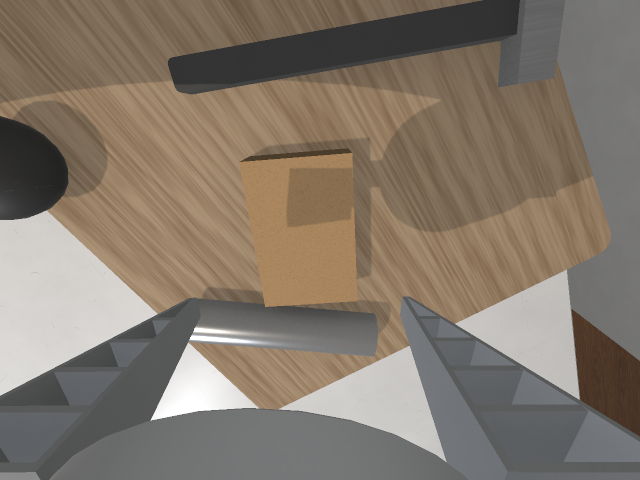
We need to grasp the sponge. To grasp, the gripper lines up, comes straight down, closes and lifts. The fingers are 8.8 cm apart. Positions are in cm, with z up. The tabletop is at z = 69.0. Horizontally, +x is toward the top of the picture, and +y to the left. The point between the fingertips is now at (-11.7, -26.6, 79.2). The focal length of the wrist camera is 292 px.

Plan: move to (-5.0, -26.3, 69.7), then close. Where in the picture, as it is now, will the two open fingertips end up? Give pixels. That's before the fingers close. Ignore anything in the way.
(234, 133) and (370, 132)

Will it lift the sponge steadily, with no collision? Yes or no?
No
